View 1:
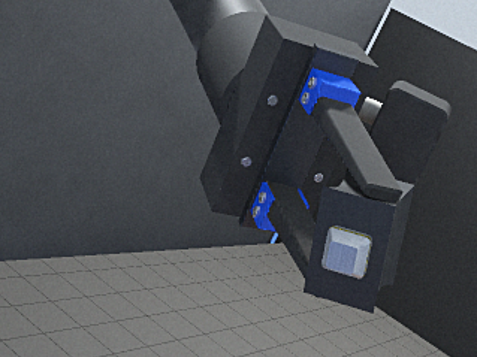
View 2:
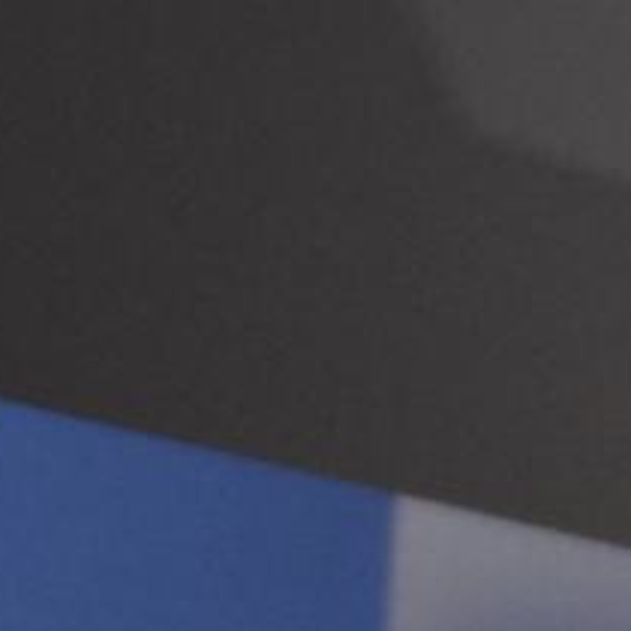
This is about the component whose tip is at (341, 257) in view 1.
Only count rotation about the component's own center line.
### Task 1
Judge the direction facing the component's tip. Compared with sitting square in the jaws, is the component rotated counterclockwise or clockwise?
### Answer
Counterclockwise
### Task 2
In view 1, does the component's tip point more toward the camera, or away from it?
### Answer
Toward
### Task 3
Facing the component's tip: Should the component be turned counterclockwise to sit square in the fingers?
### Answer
No
